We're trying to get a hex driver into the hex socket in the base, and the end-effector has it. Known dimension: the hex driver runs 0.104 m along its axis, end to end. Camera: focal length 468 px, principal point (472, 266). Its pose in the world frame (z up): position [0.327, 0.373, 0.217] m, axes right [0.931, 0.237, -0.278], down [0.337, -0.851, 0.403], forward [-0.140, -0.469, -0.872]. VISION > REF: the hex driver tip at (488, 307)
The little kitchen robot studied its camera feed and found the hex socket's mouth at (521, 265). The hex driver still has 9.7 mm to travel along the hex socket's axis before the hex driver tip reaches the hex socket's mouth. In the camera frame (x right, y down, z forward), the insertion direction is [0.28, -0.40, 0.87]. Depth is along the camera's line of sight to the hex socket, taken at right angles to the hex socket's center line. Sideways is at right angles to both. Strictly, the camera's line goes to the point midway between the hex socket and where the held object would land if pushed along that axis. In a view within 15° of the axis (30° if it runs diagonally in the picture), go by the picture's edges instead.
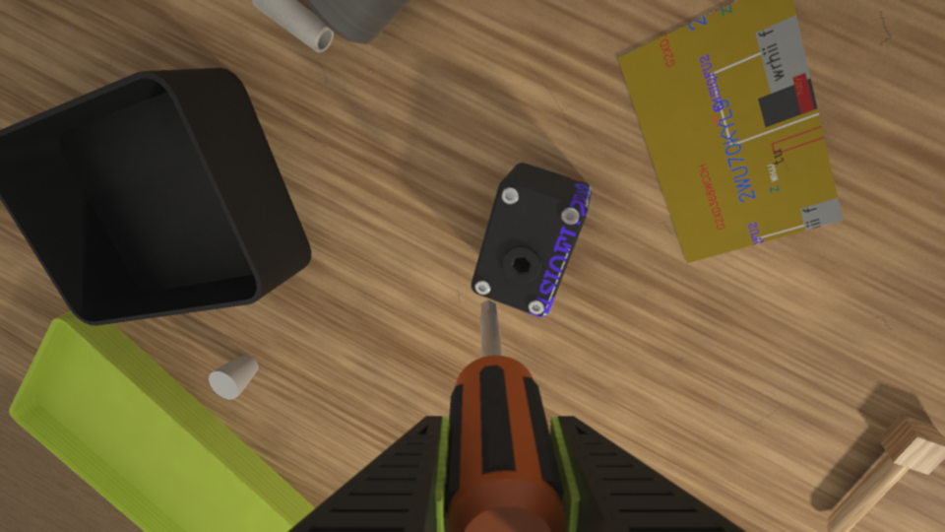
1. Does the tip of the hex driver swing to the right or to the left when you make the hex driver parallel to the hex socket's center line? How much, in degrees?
Right, 12°
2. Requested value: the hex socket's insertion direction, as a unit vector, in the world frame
[0.00, 0.00, -1.00]
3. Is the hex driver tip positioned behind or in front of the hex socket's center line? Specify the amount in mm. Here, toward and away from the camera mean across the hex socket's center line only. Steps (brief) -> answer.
Tip at (488, 307), hex socket at (521, 265)
Gap along the axis ≈ 9.7 mm
Pushed straight in, it lands at (494, 295)
Its miss has a component of 38.5 px away from the viewer
Scale that way ≈ 2.22 px/mm
Offset = 38.5 / 2.22 = 17.3 mm
=> Behind, 17.3 mm
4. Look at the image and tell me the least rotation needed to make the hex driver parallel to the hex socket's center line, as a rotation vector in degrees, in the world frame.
[10, -14, 0]
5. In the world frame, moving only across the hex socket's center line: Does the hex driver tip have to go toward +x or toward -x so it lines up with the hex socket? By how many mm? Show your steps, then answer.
Move to the right ≈ 4.2 mm, along [0.99, -0.13, 0.00]
Move away from the viewer ≈ -17.4 mm, along [-0.13, -0.99, 0.00]
x: 4.2 × 0.99 + -17.4 × -0.13 = 6.4 mm
=> +x, 6.4 mm
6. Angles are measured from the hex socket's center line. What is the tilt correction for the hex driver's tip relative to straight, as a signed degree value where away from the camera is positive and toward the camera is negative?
-12°
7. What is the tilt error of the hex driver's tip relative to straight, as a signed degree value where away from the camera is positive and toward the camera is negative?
+12°
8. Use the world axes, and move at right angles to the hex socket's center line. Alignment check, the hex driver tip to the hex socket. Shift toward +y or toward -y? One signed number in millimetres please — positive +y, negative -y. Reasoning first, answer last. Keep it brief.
Move to the right ≈ 4.2 mm, along [0.99, -0.13, 0.00]
Move away from the viewer ≈ -17.4 mm, along [-0.13, -0.99, 0.00]
y: 4.2 × -0.13 + -17.4 × -0.99 = 16.7 mm
=> +16.7
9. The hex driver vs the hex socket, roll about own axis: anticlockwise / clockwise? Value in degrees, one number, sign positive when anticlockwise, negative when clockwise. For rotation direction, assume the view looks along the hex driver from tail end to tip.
+15
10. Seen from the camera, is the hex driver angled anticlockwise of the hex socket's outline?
Yes
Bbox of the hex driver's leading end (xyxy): [480, 299, 495, 314]
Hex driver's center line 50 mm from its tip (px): (494, 376)
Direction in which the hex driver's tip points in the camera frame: [0.00, -0.31, 0.95]
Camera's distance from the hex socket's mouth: 18.2 cm
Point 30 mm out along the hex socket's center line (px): (504, 302)
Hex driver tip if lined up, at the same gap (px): (516, 276)
